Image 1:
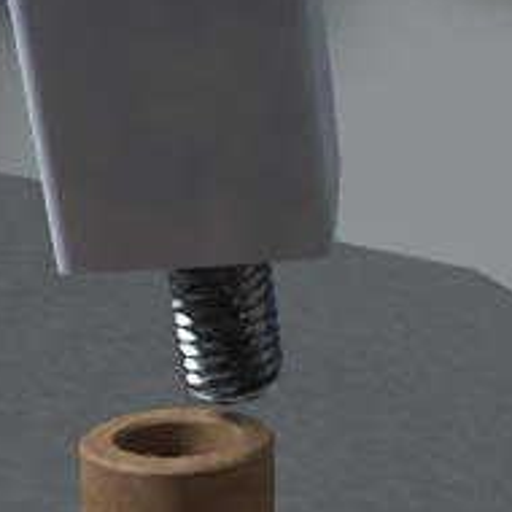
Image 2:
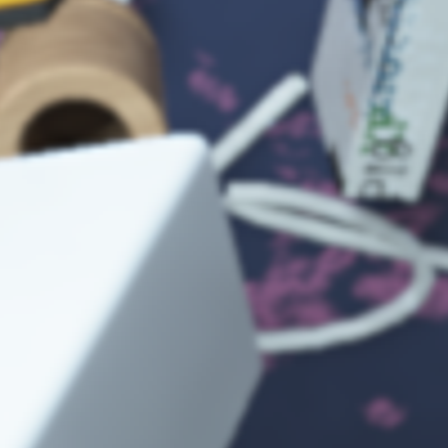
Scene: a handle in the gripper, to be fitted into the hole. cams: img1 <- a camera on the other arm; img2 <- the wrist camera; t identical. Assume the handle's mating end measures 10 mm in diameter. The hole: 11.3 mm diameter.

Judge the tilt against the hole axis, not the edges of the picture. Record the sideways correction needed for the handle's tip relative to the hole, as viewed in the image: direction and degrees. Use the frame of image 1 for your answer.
Left, 7°
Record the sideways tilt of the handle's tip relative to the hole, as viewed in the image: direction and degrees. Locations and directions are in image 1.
Right, 7°
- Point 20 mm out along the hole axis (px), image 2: (76, 244)
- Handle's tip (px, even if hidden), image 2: (159, 192)
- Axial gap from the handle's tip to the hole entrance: 3 mm
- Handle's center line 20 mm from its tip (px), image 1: (208, 192)
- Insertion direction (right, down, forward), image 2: [-0.01, -0.40, 0.92]
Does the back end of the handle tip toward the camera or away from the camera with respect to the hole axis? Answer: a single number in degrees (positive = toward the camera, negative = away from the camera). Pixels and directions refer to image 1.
15
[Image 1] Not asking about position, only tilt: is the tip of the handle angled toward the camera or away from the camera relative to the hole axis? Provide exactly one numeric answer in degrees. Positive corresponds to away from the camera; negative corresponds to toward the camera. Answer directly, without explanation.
15
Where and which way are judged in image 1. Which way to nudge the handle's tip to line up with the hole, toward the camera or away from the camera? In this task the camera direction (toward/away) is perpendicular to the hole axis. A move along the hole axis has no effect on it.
Toward
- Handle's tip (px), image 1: (235, 380)
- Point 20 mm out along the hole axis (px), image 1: (173, 223)
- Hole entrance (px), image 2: (77, 153)
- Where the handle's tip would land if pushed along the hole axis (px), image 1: (235, 413)
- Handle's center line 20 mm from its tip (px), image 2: (103, 283)
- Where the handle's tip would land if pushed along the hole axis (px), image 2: (157, 177)
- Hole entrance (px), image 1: (178, 435)
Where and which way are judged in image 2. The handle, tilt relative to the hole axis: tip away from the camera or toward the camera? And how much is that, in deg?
1 deg away
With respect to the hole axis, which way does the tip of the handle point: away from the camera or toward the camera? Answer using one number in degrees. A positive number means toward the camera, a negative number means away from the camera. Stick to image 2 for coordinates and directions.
-1
